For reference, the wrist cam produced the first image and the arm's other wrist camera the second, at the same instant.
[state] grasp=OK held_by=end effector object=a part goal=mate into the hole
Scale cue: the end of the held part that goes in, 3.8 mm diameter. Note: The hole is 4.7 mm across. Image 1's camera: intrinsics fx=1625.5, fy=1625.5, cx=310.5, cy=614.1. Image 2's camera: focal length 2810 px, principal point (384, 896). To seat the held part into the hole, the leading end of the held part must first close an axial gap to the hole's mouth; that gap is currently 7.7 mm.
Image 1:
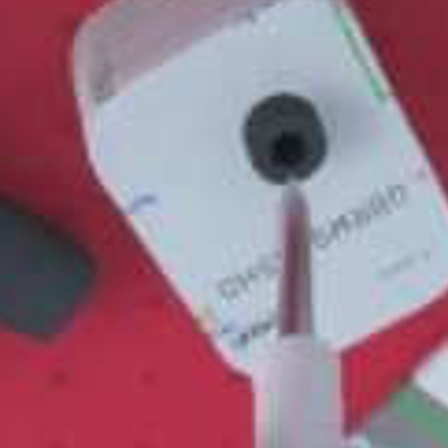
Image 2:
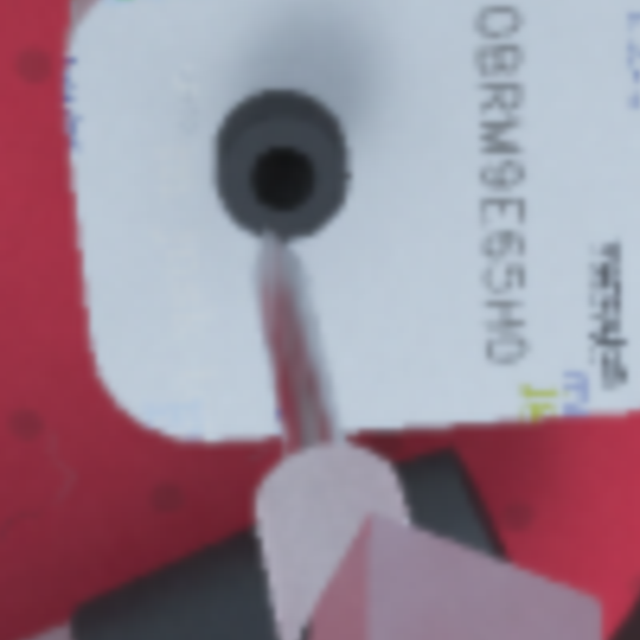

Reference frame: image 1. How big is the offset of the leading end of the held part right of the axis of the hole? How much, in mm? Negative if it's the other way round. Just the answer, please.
-1
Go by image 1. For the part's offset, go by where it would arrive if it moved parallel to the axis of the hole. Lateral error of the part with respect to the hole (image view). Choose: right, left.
Left
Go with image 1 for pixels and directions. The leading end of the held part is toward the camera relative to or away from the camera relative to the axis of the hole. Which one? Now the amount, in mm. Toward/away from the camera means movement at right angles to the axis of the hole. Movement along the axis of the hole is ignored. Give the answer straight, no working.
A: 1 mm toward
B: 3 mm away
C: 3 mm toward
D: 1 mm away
A
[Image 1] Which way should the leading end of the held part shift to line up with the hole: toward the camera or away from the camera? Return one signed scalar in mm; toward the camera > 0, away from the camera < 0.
-1
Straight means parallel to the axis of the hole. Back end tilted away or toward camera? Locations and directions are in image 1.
away
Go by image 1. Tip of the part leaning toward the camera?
Yes
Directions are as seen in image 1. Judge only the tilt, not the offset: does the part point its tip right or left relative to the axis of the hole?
right
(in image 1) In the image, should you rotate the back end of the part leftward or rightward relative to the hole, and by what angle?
Rightward, 12.4°
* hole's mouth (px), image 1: (289, 150)
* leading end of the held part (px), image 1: (292, 177)
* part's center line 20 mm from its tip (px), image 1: (295, 302)
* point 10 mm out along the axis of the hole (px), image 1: (305, 194)
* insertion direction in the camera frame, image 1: [-0.19, -0.69, 0.70]
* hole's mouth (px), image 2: (282, 179)
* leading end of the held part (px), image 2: (268, 227)
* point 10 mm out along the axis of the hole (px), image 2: (288, 231)
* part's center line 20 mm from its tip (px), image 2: (308, 409)
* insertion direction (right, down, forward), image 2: [-0.06, -0.56, 0.83]
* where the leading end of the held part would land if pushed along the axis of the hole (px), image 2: (264, 187)
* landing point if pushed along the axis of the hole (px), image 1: (280, 144)
